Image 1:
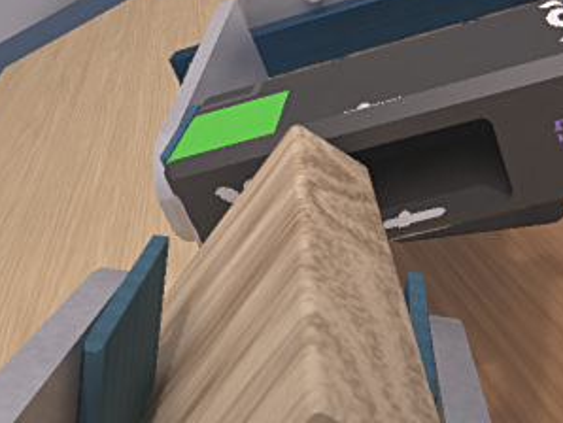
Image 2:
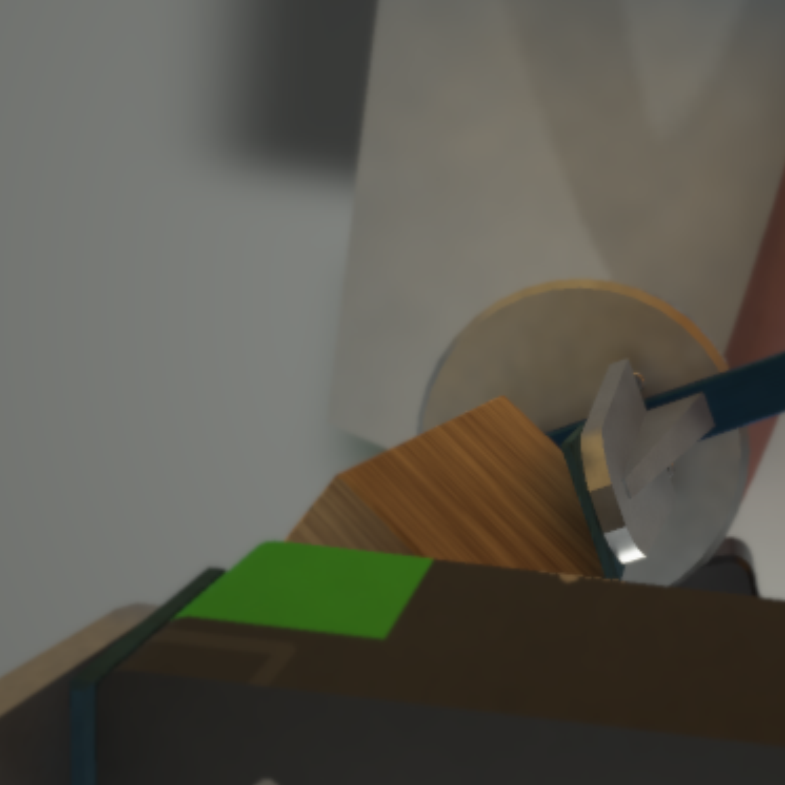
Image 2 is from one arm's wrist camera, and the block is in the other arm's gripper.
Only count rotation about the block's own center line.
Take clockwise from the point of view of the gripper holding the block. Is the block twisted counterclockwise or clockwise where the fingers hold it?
Clockwise
